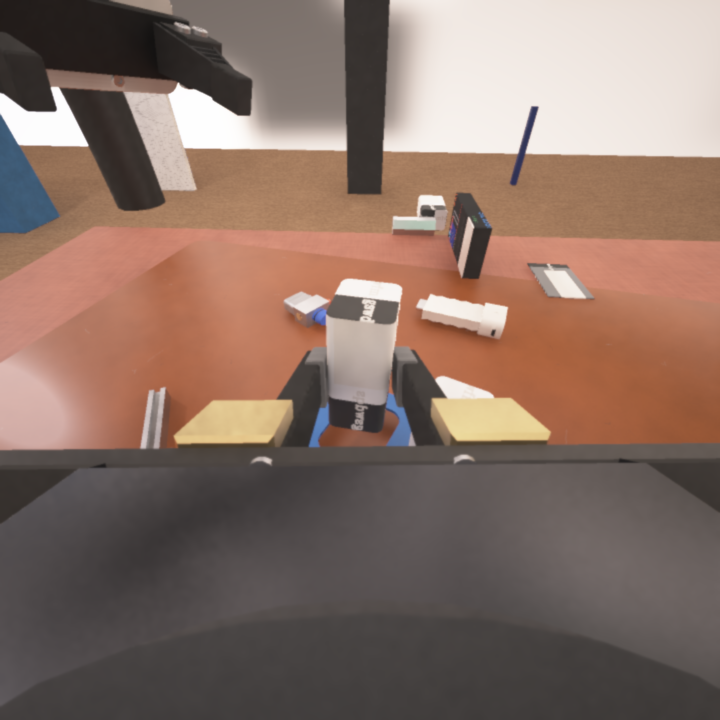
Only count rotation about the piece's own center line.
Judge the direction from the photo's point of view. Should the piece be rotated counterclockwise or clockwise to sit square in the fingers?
Counterclockwise
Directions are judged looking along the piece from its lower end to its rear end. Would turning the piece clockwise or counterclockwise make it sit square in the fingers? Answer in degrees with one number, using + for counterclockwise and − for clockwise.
-10
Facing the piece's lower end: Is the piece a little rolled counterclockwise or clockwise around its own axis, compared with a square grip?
Counterclockwise
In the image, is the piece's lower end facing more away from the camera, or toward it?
Away
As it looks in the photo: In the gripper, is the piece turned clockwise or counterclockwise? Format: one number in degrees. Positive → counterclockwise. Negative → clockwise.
-10
